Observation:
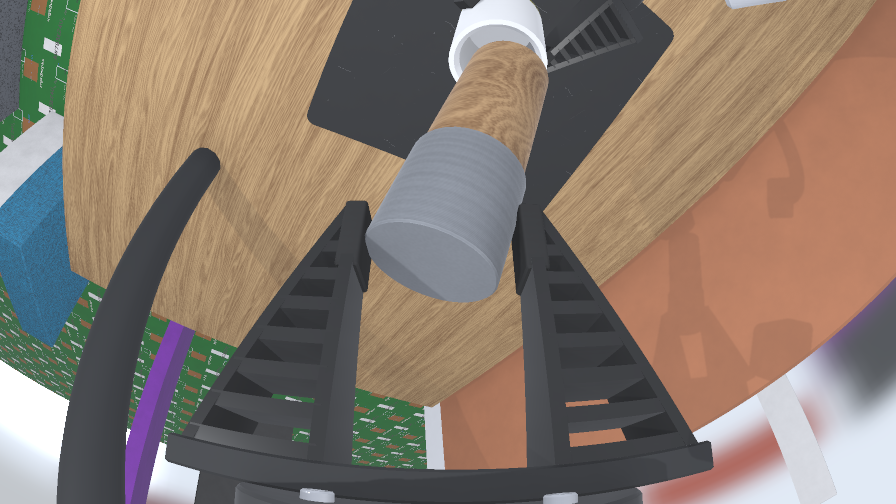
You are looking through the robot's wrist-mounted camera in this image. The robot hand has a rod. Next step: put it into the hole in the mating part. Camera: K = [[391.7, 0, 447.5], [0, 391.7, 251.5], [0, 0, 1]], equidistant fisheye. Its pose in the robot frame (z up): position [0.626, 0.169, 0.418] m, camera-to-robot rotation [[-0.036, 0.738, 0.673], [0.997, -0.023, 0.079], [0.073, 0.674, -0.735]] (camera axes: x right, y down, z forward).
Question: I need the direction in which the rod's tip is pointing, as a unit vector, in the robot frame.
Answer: [-0.26, 0.37, -0.89]

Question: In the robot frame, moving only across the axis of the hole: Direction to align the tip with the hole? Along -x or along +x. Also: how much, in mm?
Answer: +x, 2.6 mm

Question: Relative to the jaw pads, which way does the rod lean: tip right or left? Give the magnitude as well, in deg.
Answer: right, 18°

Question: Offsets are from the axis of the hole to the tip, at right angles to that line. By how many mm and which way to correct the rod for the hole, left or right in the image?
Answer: 4.1 mm left

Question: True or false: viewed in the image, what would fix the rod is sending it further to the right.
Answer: False

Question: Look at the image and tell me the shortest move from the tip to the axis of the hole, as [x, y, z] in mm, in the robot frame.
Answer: [2.6, -3.8, -1.5]

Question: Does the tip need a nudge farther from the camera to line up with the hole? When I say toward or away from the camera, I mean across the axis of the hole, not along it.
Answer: yes

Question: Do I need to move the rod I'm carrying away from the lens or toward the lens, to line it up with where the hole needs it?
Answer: I need to move it away from the lens.

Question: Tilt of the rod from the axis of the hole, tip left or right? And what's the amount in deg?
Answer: right, 11°

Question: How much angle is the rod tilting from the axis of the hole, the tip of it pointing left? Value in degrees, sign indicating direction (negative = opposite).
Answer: -11

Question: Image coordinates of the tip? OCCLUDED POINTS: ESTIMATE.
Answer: (507, 76)

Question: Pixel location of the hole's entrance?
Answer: (497, 63)

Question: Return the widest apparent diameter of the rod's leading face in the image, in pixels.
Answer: 82 px

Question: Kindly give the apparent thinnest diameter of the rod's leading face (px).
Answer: 66 px

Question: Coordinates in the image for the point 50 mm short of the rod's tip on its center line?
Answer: (470, 165)

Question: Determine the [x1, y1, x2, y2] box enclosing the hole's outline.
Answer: [458, 28, 537, 94]

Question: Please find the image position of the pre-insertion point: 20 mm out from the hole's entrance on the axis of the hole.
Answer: (495, 89)

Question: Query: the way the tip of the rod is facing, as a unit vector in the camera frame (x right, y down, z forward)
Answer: [0.31, -0.80, 0.51]

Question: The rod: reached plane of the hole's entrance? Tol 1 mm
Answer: no

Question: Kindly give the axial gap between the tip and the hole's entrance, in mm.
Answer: 14.3 mm

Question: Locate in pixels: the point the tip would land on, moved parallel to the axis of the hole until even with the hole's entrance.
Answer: (508, 58)

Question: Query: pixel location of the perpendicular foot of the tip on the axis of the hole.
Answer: (496, 81)
